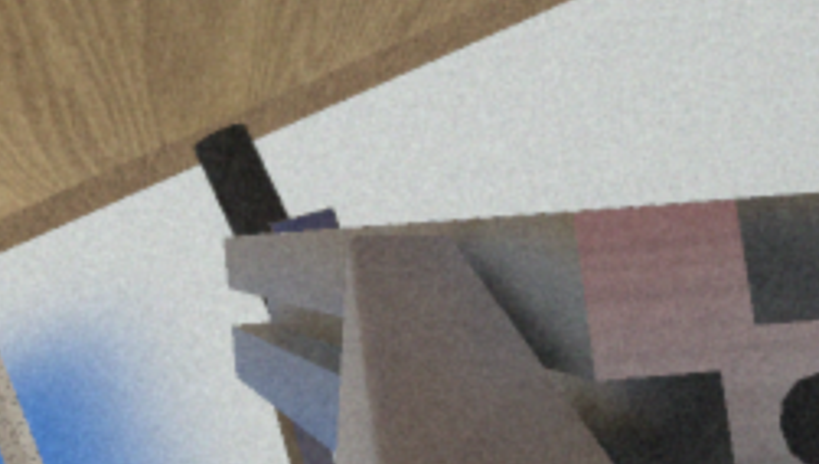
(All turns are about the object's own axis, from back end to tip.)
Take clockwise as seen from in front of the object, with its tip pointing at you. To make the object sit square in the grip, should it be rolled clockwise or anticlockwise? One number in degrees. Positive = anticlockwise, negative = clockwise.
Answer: 4
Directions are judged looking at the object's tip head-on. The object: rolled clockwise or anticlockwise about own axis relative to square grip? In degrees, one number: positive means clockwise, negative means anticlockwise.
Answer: 4
